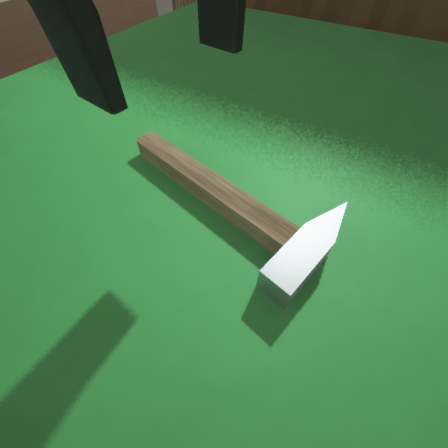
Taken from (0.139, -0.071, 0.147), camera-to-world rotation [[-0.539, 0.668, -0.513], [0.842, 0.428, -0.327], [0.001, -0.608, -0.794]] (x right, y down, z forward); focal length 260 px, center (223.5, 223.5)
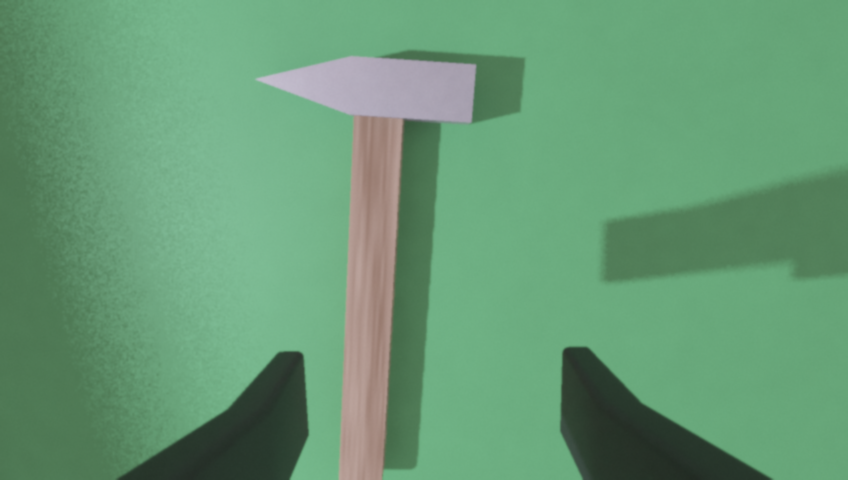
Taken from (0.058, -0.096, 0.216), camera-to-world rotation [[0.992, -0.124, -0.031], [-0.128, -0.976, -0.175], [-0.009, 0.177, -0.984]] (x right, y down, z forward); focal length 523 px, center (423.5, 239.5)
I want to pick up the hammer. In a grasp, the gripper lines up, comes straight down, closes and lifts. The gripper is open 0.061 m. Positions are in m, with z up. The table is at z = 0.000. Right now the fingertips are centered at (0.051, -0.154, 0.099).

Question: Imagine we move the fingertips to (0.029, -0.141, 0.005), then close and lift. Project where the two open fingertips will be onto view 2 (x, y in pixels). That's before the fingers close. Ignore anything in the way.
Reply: (301, 265) and (448, 262)

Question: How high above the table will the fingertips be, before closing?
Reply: 0.005 m

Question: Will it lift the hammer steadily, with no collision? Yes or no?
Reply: Yes
